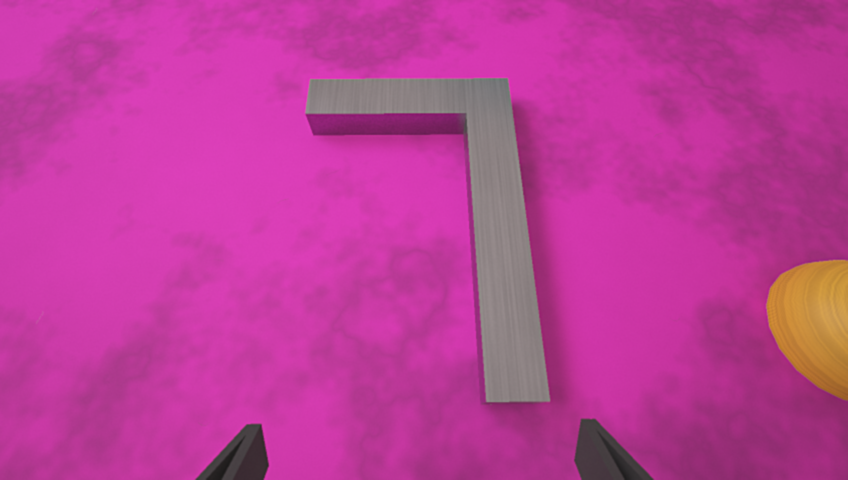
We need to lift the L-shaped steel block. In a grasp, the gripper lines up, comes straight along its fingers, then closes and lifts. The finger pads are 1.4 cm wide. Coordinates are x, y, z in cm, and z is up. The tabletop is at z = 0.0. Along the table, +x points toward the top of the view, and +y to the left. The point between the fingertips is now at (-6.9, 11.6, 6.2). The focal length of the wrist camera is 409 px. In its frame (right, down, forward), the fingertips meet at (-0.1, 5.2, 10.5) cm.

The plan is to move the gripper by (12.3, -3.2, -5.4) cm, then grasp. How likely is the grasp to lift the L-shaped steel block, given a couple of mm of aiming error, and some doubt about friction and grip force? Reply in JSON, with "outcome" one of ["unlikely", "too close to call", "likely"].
{"outcome": "likely"}

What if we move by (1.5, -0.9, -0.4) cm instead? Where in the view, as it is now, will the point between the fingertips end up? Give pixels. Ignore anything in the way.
(453, 383)

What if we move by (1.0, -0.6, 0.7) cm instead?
(447, 400)

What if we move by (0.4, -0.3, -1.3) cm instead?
(432, 426)

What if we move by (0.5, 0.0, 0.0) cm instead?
(422, 420)
